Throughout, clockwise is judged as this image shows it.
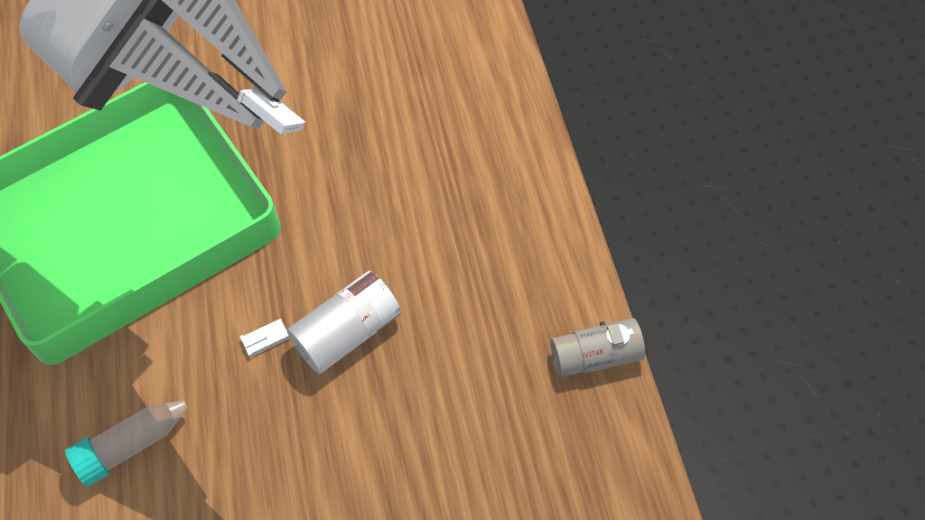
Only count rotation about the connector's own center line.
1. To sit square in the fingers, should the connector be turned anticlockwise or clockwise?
Clockwise

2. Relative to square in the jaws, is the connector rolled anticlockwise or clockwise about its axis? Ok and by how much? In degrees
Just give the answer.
Anticlockwise, 23 degrees
